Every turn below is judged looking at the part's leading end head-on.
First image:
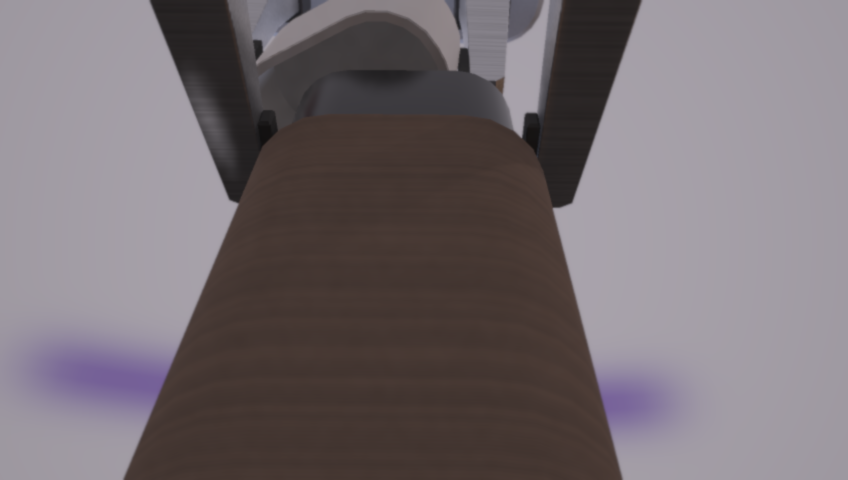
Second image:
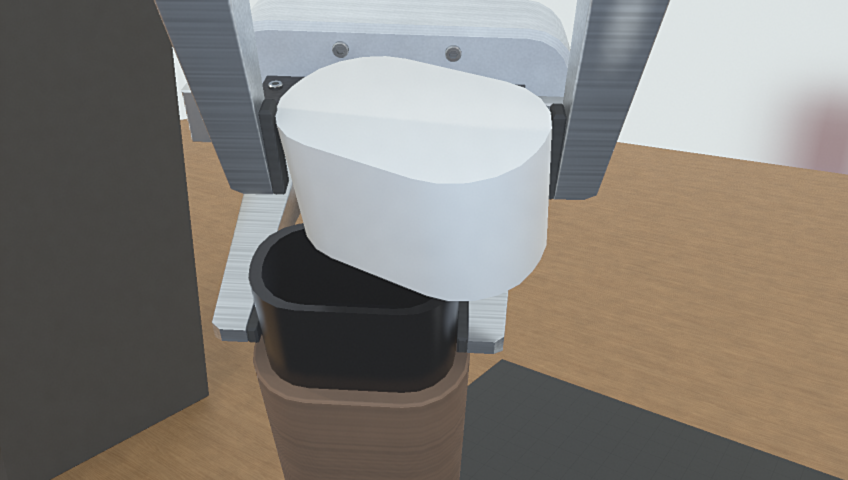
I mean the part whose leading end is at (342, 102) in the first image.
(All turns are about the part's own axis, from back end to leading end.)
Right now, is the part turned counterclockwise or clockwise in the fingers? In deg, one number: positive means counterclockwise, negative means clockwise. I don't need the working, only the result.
+30
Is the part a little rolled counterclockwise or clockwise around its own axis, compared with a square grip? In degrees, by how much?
Counterclockwise, 30°
